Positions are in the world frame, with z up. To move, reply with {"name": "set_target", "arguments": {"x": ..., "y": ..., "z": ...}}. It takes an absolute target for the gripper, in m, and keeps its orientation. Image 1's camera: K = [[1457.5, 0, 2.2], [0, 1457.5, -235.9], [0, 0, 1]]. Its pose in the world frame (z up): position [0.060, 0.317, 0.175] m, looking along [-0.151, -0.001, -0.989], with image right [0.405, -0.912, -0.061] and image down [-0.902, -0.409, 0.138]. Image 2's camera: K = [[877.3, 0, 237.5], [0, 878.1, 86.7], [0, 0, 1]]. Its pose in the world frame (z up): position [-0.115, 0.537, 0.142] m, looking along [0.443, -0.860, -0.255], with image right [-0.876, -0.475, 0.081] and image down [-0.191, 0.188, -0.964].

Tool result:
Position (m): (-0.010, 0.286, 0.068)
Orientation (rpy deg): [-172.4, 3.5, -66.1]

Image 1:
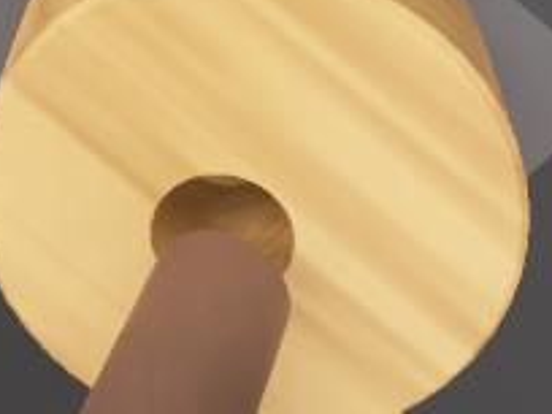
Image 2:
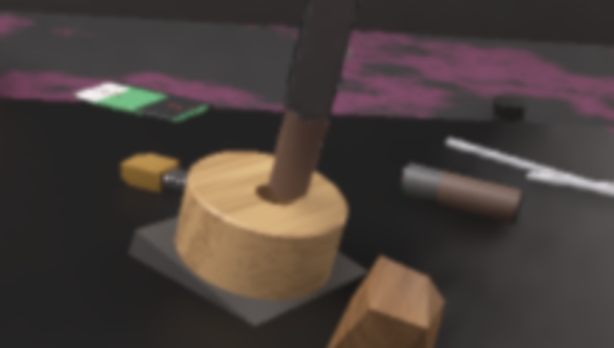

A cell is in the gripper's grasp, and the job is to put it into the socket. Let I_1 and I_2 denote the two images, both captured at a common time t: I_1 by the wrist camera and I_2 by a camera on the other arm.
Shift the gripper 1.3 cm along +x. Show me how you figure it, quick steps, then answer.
Now at (-0.010, 0.286, 0.068)
Move by (0.013, 0.000, 0.000)
x: -0.010 + 0.013 = 0.003
y: 0.286 + 0.000 = 0.286
z: 0.068 + 0.000 = 0.068
Answer: {"name": "set_target", "arguments": {"x": 0.003, "y": 0.286, "z": 0.068}}
